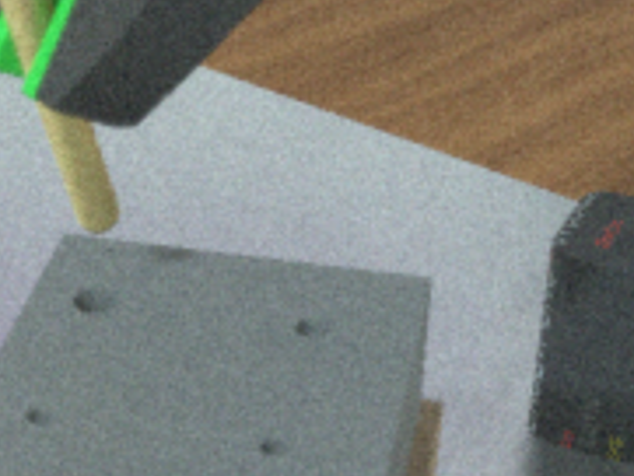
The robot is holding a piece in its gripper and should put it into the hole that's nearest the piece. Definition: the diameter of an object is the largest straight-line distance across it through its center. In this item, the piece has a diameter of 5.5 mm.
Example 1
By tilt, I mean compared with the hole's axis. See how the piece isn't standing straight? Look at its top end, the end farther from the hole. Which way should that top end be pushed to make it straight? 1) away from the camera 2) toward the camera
1
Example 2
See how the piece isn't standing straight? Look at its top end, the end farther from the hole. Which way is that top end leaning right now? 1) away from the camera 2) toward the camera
2
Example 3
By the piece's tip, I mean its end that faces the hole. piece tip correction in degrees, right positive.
-14.6
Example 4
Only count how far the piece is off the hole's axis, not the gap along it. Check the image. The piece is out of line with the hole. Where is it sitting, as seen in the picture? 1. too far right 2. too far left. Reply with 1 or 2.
1
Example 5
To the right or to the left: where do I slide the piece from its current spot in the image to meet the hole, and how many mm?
To the left, 0.8 mm
